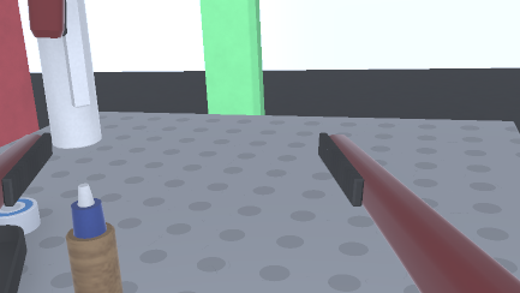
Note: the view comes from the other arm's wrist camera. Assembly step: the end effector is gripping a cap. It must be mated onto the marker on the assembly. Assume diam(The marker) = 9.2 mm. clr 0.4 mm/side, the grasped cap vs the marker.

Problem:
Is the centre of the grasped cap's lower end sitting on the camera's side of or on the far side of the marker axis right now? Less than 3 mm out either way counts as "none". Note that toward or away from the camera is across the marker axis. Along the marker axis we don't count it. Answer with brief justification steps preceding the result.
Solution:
Lower end at [77, 141], marker at [83, 185]
Gap along the axis ≈ 13.9 mm
Pushed straight on, it lands at [84, 192]
Its miss has a component of 6.9 px towards the camera
Scale that way ≈ 1.31 px/mm
Offset = 6.9 / 1.31 = 5.3 mm
Final answer: Camera's side

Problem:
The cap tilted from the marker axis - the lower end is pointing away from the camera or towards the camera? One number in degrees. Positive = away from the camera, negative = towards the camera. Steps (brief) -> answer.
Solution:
Lower end at [77, 141]
20 mm back along its center line: [66, 64]
If it were straight, that would be at [66, 64]
The difference has a component of 0.1 px away from the camera
At about 0.55 px/mm, that's 0.1 / 0.55 = 0.2 mm
Its rear end leans asin(0.2 / 20) = 1° that way, so its lower end points towards the camera
Final answer: -1

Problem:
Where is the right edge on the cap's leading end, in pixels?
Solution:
[101, 138]

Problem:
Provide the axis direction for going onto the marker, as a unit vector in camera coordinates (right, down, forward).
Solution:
[0.08, 0.96, 0.27]

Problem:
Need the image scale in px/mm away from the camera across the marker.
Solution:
1.3

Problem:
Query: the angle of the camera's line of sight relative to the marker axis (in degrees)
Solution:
70°

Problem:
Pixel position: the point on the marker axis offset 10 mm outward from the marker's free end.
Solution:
[78, 150]

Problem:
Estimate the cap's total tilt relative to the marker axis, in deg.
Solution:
1°
